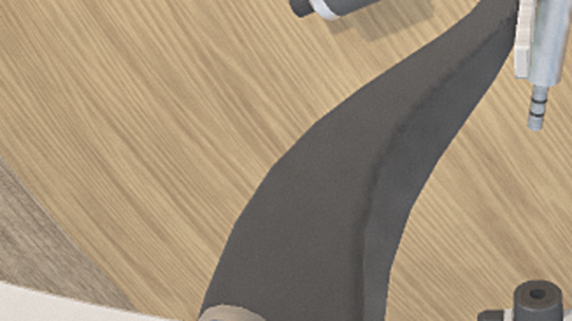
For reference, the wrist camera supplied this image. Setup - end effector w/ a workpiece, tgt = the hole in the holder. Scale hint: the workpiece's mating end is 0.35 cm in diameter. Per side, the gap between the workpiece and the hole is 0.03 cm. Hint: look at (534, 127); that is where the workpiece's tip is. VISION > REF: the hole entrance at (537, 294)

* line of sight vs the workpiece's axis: 52°
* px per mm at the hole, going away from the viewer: 2.7
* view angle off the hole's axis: 48°
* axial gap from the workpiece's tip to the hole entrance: 4.5 cm
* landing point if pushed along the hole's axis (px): (537, 284)
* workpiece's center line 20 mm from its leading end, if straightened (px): (533, 44)
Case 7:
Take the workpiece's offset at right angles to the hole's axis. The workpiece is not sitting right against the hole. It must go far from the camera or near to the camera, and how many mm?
Near to the camera, by 4 mm.
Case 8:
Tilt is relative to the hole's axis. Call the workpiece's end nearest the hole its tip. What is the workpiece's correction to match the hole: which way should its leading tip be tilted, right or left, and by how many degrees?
Right, 8 degrees
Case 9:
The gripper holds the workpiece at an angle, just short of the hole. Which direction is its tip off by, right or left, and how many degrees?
Left, 8 degrees
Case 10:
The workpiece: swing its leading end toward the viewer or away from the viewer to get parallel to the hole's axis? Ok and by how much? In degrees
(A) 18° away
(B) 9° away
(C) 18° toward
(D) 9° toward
D
